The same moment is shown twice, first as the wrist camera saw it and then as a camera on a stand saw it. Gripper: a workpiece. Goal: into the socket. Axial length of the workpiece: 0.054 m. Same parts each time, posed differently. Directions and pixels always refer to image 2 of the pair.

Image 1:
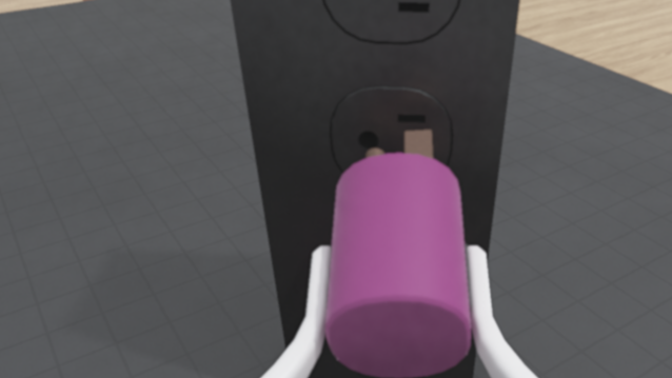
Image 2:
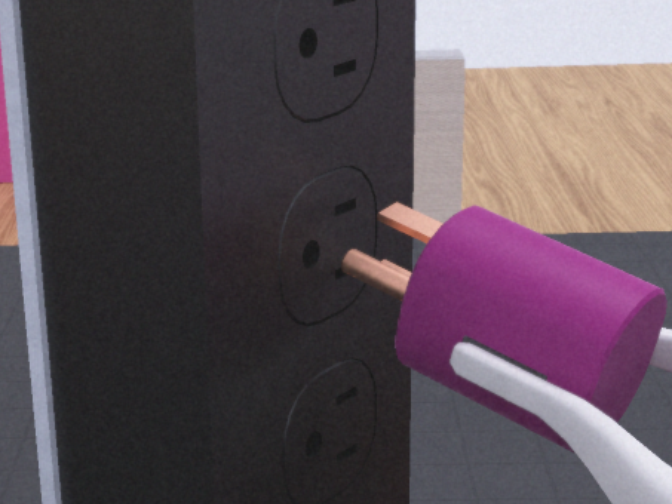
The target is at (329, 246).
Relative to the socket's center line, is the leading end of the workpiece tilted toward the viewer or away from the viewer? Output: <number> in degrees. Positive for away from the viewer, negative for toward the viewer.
-8.5
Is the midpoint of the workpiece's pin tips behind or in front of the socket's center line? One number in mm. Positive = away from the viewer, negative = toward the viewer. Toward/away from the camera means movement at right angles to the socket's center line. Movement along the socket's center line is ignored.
+2
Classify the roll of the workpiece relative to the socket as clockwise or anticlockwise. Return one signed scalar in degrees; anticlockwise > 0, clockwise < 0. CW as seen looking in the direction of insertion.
+4.4
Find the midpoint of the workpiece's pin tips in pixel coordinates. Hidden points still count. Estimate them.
(364, 248)
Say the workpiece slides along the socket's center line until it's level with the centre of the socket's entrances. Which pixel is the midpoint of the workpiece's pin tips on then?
(337, 242)

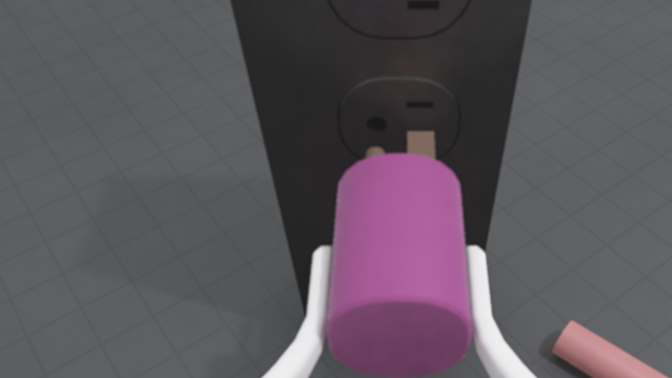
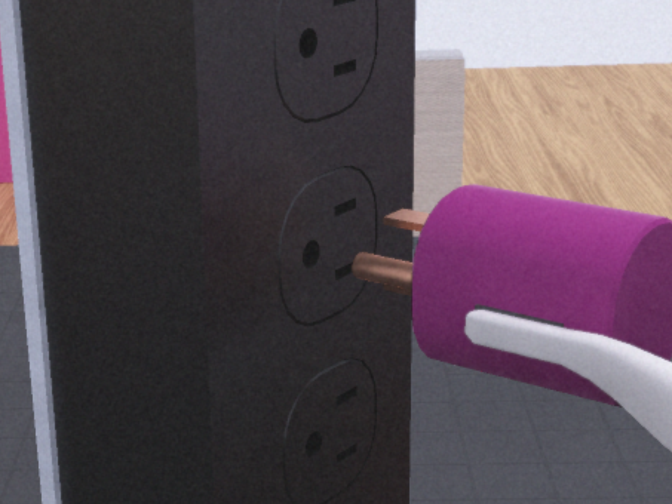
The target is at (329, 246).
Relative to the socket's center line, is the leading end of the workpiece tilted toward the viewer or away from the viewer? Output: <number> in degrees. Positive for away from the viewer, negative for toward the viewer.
0.0
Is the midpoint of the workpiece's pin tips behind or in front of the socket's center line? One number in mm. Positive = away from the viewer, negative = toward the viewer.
0
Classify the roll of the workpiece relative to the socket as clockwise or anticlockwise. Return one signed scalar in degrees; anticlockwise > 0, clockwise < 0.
0.0
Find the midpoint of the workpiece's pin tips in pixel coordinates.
(376, 256)
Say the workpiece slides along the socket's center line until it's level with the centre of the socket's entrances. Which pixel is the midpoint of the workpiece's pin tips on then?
(329, 246)

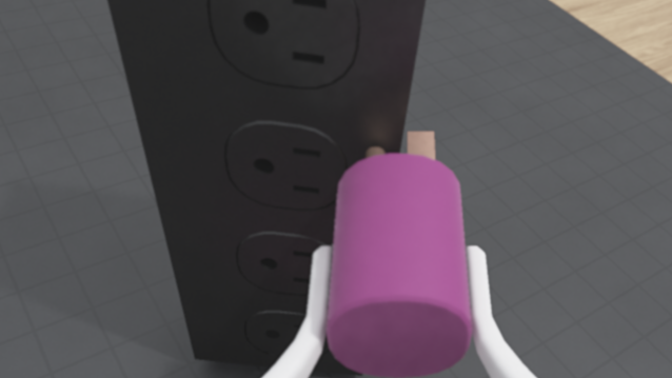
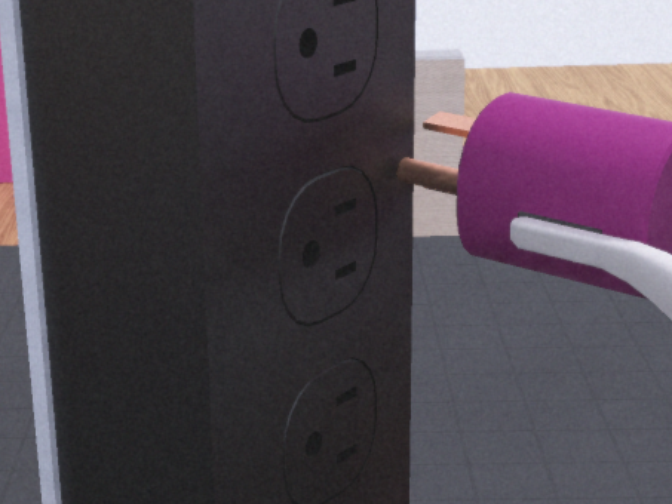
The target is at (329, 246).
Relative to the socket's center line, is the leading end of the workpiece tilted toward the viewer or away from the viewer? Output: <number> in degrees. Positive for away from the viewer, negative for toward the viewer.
-3.6
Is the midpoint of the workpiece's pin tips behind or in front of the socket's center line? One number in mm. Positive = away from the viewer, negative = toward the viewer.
+23
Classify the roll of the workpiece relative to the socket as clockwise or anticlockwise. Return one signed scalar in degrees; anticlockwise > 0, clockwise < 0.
+7.4
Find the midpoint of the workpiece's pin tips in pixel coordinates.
(416, 158)
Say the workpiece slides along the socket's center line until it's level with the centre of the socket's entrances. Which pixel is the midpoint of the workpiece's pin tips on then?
(413, 157)

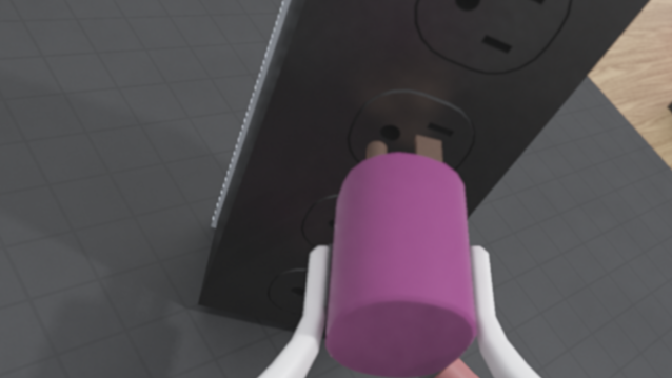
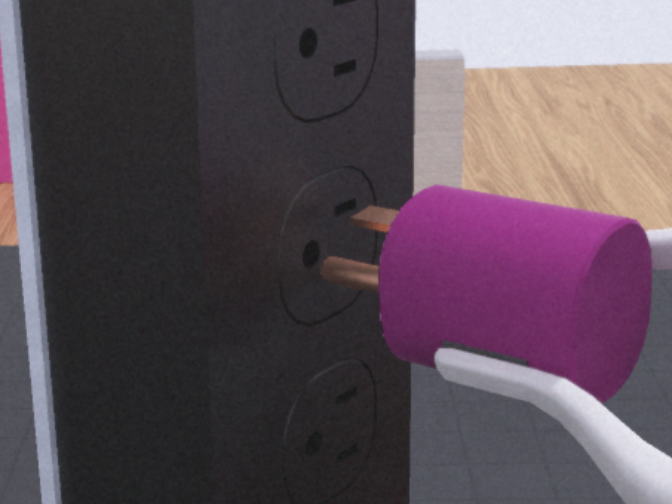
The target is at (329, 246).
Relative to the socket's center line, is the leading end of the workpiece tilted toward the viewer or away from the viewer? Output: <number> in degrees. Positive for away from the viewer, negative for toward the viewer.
0.0
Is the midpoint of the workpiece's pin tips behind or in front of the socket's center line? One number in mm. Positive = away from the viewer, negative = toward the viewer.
-3
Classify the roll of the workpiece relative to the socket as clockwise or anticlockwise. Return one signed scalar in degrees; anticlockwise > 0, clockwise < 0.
+6.6
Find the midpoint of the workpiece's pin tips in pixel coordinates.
(345, 256)
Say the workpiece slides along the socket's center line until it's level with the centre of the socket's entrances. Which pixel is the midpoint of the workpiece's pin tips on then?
(319, 250)

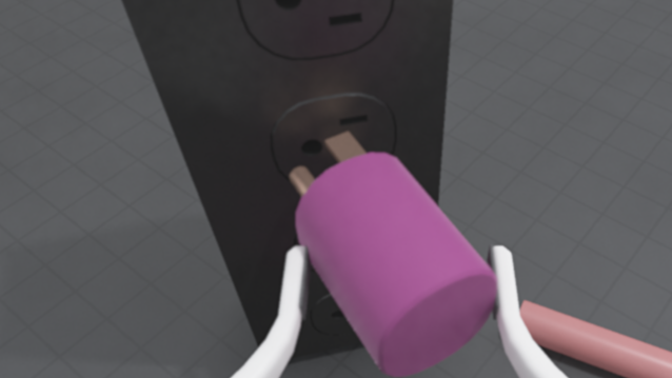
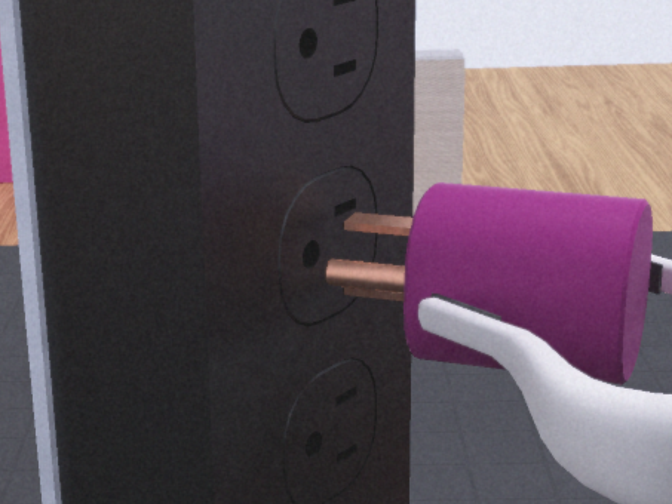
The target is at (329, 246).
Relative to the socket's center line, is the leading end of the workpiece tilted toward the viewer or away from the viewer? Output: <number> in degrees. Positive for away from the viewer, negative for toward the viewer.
-15.7
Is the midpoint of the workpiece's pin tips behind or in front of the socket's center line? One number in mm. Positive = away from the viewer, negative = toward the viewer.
-4
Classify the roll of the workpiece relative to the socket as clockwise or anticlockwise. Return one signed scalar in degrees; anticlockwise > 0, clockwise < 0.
-0.2
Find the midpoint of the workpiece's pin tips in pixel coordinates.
(338, 261)
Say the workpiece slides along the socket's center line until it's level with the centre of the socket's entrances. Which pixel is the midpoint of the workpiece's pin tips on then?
(313, 256)
